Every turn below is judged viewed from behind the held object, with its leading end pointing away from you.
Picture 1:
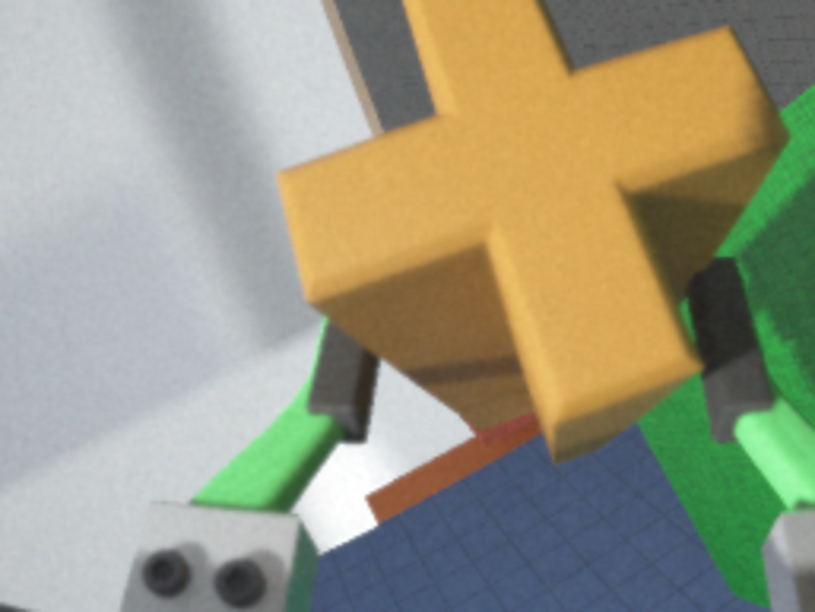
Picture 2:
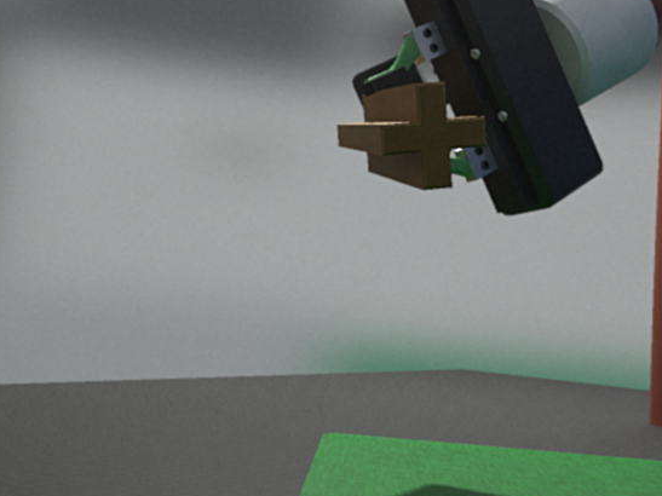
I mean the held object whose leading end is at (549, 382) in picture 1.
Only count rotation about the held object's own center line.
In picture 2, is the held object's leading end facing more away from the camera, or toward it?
toward
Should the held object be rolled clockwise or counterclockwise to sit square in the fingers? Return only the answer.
clockwise
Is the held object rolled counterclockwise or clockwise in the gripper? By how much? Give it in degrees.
counterclockwise, 19°
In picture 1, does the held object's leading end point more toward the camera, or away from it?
away
